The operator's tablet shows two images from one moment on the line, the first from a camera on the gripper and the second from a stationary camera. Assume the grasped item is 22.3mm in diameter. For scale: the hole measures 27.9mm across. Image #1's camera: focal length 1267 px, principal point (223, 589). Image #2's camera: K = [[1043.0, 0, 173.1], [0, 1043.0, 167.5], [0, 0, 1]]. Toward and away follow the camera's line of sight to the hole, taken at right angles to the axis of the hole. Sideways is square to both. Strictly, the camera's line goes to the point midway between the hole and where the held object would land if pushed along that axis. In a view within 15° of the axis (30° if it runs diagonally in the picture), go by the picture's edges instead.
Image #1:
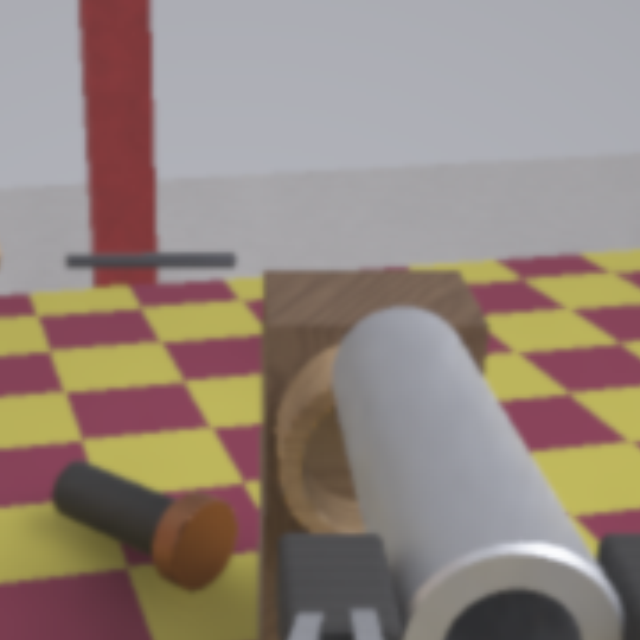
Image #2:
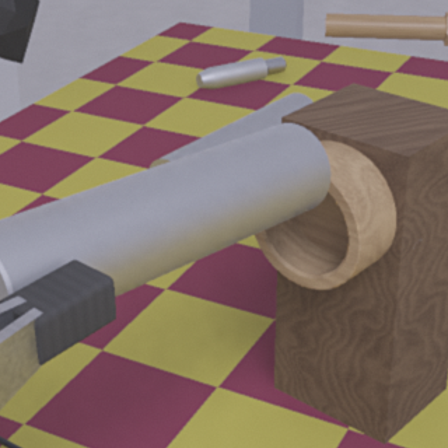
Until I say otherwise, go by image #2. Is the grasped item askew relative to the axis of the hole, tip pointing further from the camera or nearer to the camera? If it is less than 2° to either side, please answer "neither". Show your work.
Tip at (293, 167)
50 mm back along its center line: (151, 223)
If it were straight, that would be at (152, 242)
The difference has a component of 7.1 px nearer to the camera
At about 2.91 px/mm, that's 7.1 / 2.91 = 2.4 mm
Its tail end leans asin(2.4 / 50) = 3° that way, so its tip points further from the camera
Final answer: Further

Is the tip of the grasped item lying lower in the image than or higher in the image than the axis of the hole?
Higher

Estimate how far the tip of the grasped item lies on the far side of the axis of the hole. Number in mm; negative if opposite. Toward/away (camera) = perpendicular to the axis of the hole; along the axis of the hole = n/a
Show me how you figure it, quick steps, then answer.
Image #2: tip at (293, 167), hole at (301, 226)
Image #1: tip at (399, 374), hole at (381, 466)
Let g be the gap along the axis, d the offset away from image #2's camera, and s the offset downward in image #2
s ≈ -13.9 mm
In image #2 it looks -5.8 mm out along the axis: 0.7 g + 0.72 d + 0.03 s = -5.8
In image #1 it looks 6.4 mm across the axis (right is positive): -0.91 d + 0.42 s = 6.4
Solving: g = 6.1 mm, d = -13.4 mm
Final answer: -13.4

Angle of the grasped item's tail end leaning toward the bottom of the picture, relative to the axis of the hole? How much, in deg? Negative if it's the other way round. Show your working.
Tip at (293, 167)
50 mm back along its center line: (151, 223)
If it were straight, that would be at (152, 242)
The difference has a component of 16.6 px toward the top of the picture
At about 4.67 px/mm, that's 16.6 / 4.67 = 3.6 mm
Its tail end leans asin(3.6 / 50) = 4° that way, so its tip points toward the bottom of the picture
Final answer: -4
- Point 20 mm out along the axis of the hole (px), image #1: (393, 518)
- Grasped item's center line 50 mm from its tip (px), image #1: (442, 482)
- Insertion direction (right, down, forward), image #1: [0.00, -0.51, 0.86]
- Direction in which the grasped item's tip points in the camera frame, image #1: [0.01, -0.43, 0.90]
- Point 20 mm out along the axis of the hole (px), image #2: (252, 255)
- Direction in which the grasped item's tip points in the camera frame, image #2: [0.69, -0.24, 0.69]
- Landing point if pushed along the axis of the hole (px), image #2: (307, 159)
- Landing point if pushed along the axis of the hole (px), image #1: (395, 362)
